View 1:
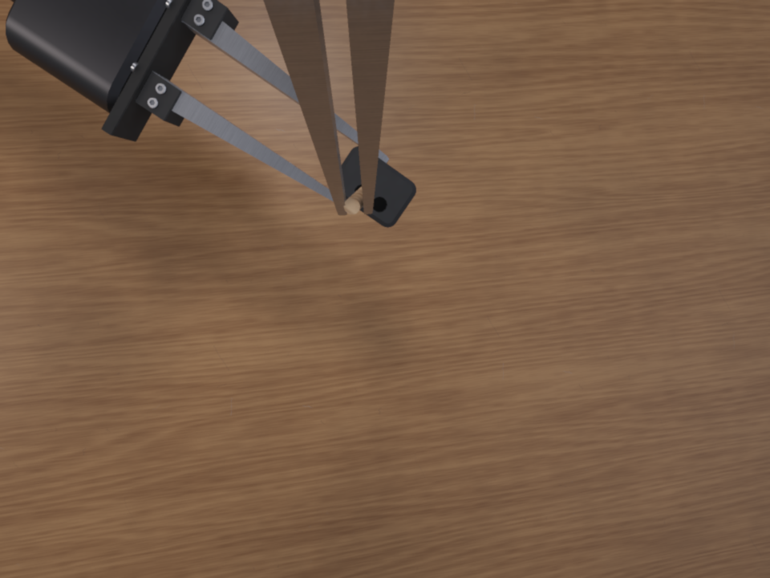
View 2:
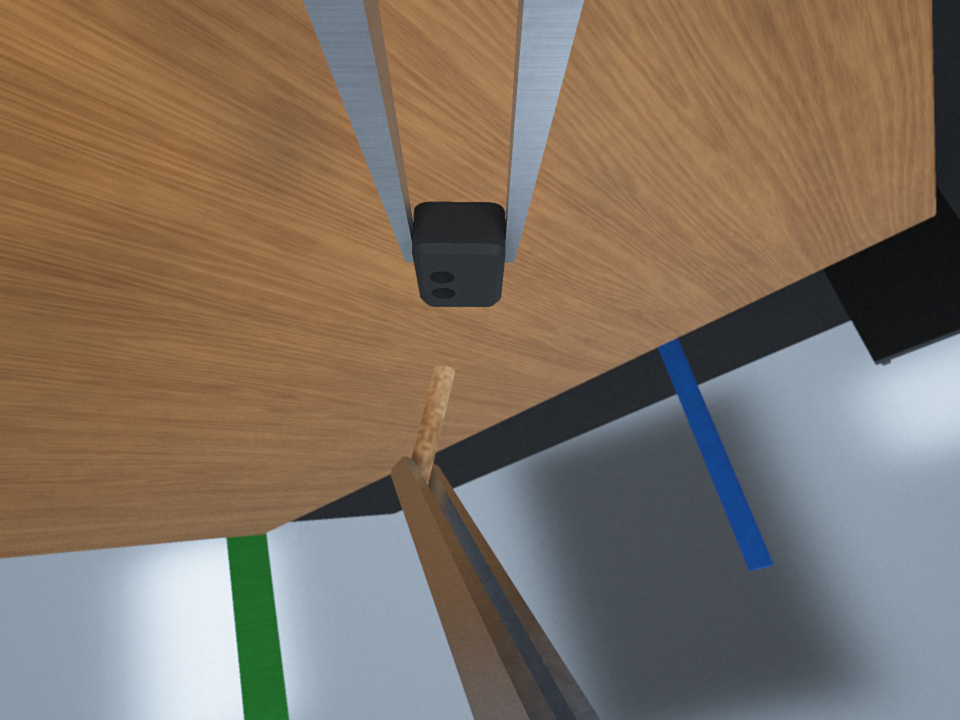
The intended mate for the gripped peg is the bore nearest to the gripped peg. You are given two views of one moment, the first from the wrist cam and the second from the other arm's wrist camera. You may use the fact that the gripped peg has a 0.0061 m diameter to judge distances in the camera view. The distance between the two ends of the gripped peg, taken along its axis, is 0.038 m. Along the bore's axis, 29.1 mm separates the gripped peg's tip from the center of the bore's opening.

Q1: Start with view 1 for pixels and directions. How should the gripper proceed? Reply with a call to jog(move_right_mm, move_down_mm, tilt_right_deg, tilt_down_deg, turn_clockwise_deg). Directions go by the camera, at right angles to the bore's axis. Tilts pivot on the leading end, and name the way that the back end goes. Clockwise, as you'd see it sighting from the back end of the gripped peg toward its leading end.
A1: jog(-2.5, 0.0, 8, -9, 0)
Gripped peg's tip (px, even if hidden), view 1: (366, 191)
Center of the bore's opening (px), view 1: (362, 192)
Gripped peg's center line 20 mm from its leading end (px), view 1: (359, 198)
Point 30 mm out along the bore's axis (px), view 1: (360, 191)
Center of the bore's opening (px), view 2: (441, 277)
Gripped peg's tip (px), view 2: (444, 369)
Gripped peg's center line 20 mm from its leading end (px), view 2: (428, 434)
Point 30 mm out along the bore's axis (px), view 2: (439, 370)
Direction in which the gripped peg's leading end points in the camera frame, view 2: [0.20, -0.91, 0.36]
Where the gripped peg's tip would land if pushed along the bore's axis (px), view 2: (446, 280)
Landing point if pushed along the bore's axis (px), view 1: (366, 192)
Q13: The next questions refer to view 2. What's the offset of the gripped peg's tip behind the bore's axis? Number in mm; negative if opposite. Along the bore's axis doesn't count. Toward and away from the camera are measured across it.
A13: 1.9
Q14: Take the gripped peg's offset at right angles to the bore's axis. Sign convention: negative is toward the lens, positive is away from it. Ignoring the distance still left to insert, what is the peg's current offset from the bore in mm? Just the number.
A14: 1.9
